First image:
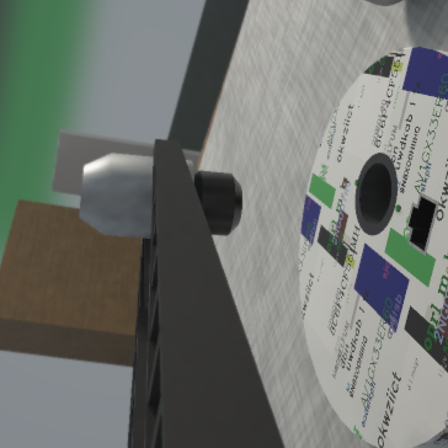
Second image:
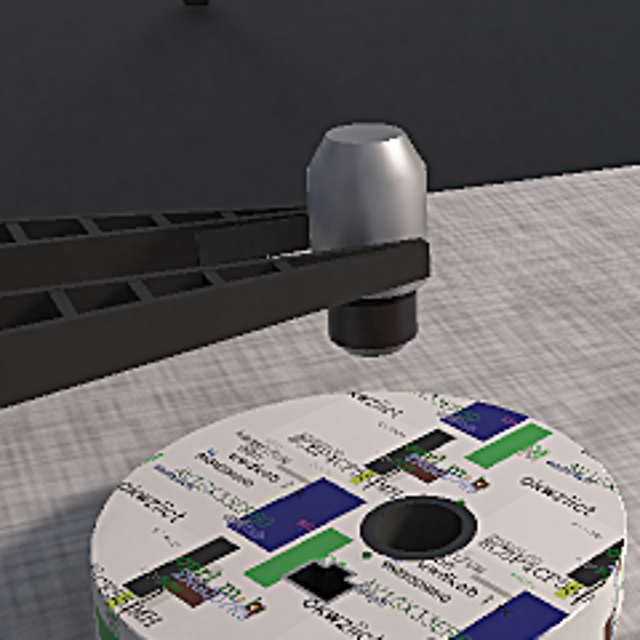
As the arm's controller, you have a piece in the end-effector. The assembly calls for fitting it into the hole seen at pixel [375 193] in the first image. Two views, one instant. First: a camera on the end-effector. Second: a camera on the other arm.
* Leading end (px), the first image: x=237, y=205
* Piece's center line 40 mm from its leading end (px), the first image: x=93, y=192
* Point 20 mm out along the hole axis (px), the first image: x=308, y=183
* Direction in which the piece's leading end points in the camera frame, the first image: [0.99, 0.10, 0.05]
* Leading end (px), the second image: x=374, y=345
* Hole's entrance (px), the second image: x=419, y=527
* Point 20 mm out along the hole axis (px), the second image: x=418, y=442
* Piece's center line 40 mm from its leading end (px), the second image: x=365, y=149
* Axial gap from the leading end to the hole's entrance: 40.2 mm
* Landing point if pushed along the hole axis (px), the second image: x=376, y=518
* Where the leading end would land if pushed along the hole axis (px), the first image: x=373, y=226
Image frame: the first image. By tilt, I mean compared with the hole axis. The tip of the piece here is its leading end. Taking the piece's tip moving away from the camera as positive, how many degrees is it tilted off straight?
-2.7°
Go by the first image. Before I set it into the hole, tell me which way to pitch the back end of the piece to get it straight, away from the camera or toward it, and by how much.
Toward the camera by 2.7°
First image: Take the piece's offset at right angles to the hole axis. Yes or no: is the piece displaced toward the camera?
Yes
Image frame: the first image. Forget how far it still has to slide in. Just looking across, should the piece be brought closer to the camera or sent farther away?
farther away
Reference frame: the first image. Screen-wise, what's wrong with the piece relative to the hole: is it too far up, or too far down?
It's too far down on the screen.
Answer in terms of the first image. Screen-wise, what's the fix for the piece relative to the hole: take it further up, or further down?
Take it further up on the screen.
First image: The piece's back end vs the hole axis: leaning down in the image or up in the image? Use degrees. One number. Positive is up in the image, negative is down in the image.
-3.8
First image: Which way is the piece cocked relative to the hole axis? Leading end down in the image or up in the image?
Up
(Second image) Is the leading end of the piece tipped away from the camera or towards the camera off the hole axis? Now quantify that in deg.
Towards, 4.4°
